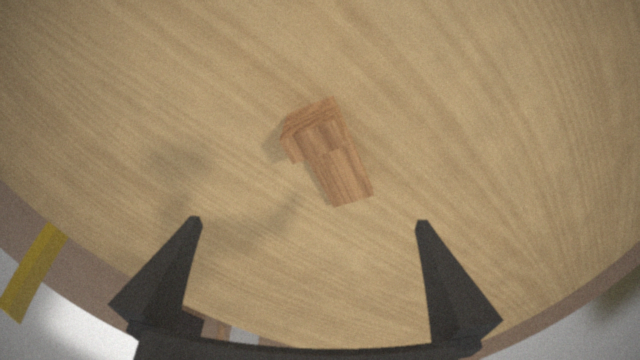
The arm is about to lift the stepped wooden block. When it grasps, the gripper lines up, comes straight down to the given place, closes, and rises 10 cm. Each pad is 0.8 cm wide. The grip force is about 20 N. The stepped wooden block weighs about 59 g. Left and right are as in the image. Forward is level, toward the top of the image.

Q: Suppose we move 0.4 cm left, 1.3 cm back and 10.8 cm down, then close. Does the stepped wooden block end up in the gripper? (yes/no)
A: yes
